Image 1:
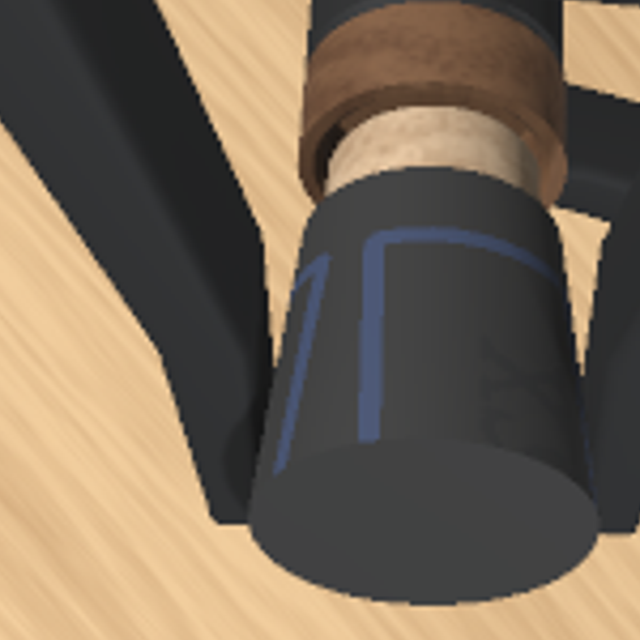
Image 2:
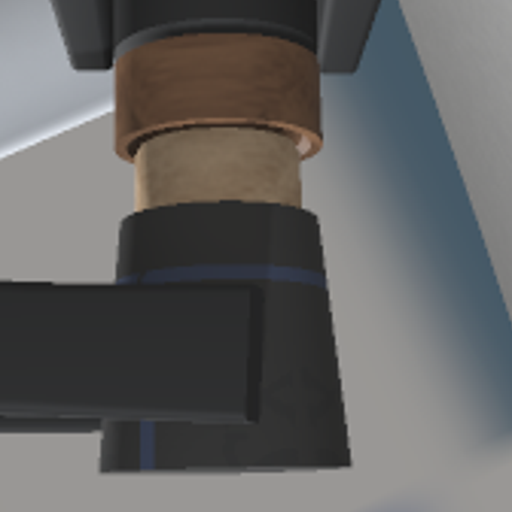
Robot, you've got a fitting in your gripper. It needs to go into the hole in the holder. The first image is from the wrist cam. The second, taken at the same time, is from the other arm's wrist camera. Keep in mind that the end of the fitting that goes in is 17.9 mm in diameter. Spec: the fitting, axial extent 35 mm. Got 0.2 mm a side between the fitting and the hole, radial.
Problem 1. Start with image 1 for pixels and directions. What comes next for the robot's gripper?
It's lined up and straight, so push it straight in.
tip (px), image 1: (434, 170)
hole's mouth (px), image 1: (432, 169)
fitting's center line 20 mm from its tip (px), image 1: (428, 363)
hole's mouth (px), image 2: (218, 148)
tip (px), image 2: (217, 149)
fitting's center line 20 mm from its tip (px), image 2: (221, 330)
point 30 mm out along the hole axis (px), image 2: (225, 422)
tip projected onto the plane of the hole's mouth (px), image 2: (217, 147)
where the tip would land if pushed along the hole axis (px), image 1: (434, 169)
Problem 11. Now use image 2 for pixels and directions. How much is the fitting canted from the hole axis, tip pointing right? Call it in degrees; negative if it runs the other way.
0
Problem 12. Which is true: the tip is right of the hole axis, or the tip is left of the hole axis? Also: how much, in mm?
0.1 mm left
